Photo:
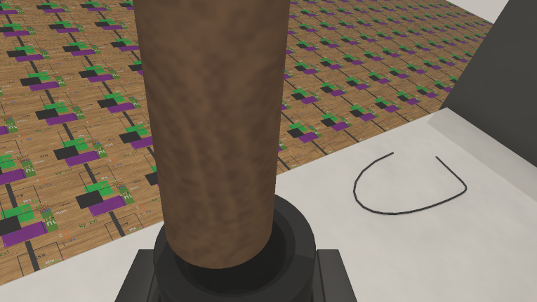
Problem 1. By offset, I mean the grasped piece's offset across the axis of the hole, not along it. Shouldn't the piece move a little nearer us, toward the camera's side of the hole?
Yes
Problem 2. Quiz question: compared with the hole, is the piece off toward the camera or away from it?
Away from it
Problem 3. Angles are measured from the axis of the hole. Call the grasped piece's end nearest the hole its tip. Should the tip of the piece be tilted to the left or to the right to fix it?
The tip should be tilted to the right.
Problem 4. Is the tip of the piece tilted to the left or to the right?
The tip is tilted to the left.
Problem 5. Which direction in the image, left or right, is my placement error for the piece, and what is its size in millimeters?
Left, 3 mm
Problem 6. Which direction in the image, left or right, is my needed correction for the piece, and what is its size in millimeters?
Right, 3 mm
